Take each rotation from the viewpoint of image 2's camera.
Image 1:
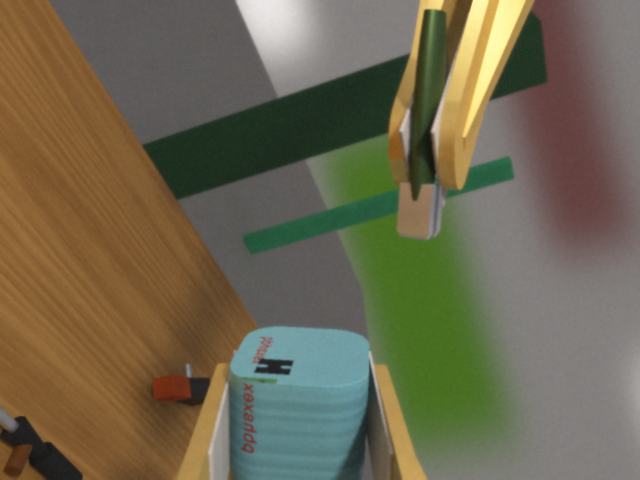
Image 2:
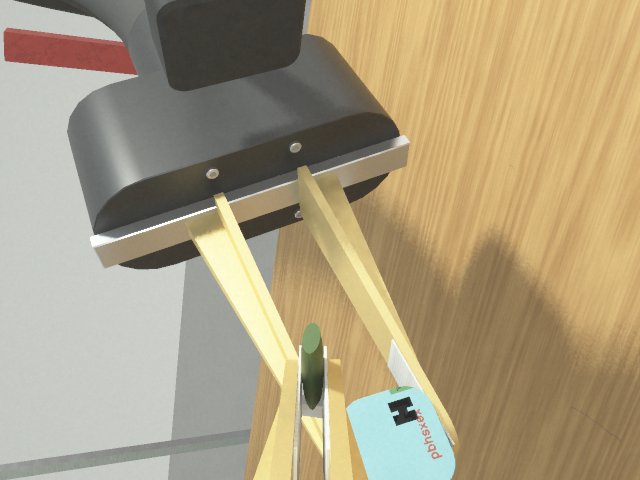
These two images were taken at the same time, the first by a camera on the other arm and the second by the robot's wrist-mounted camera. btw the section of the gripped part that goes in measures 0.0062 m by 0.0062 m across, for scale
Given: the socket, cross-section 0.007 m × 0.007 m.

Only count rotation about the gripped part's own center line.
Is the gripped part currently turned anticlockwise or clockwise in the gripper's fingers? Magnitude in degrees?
Clockwise, 8°

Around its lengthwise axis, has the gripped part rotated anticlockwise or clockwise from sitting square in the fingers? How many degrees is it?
Clockwise, 8°
